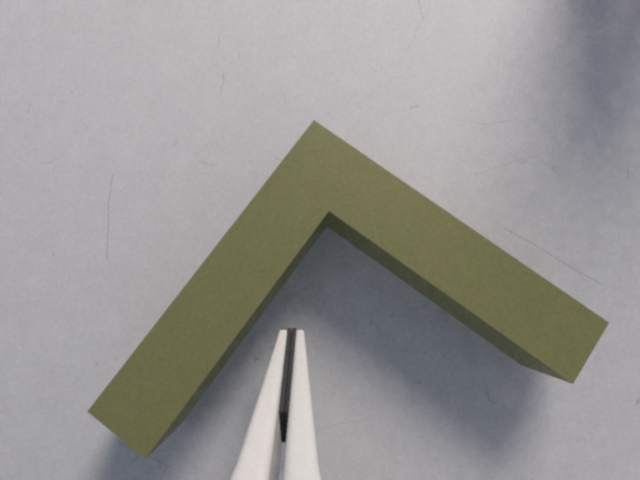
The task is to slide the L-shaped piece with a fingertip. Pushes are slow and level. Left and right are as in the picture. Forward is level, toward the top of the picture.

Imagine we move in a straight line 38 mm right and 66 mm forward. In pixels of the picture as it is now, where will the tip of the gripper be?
(384, 181)

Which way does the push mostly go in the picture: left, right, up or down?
up

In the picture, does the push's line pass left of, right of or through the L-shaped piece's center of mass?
Through it

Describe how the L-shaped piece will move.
It slides along with almost no turn.
